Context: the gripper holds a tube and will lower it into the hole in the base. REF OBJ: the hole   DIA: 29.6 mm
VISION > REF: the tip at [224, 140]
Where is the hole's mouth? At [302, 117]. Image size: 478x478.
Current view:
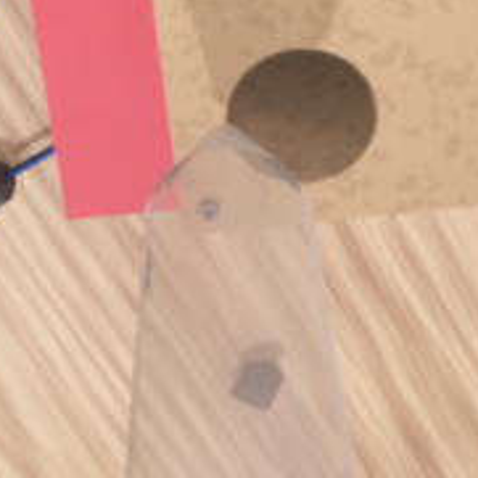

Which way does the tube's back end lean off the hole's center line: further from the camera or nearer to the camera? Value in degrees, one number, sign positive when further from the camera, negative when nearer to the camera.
0
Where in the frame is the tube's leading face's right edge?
[243, 138]
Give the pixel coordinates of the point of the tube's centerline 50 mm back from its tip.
[233, 329]
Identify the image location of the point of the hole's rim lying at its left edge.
[226, 125]
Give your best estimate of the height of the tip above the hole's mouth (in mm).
7 mm
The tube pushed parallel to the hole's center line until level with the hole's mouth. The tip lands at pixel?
[223, 119]
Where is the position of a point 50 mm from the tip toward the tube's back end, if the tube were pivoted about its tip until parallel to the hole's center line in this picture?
[234, 329]
